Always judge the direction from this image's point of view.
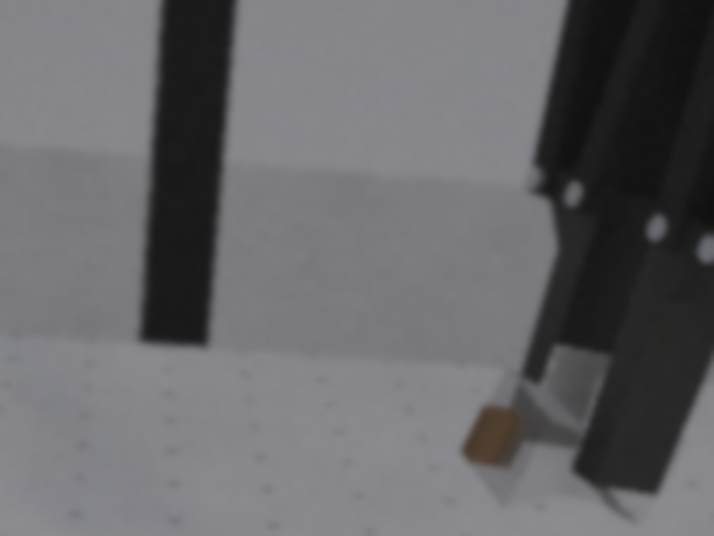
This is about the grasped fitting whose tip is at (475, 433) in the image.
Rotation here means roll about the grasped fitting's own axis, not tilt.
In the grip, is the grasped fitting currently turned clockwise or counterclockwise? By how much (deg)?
14° clockwise
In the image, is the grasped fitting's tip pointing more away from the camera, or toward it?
toward
